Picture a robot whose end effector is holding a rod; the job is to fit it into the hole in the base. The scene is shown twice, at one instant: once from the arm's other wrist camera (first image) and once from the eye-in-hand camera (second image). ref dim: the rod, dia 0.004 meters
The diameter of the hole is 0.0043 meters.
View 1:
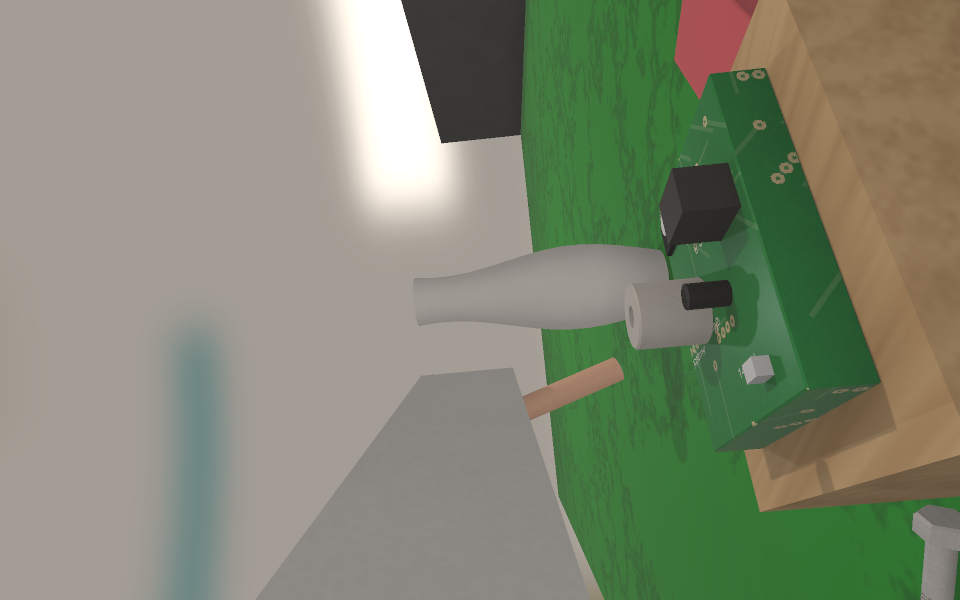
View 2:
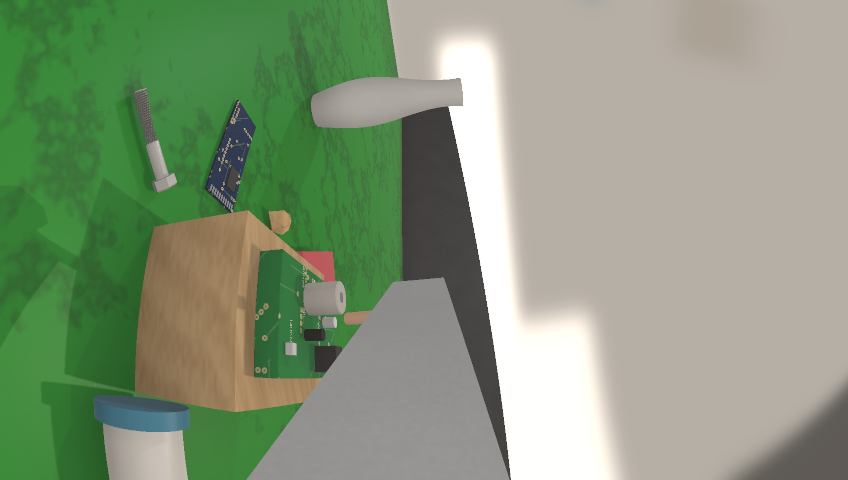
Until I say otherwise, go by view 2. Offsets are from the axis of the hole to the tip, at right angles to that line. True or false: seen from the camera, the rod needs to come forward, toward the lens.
False
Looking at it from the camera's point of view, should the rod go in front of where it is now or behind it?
behind
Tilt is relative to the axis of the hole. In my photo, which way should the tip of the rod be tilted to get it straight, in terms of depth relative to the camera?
Toward the camera
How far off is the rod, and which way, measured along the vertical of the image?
7.6 mm toward the bottom
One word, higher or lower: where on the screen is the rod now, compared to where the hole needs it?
lower
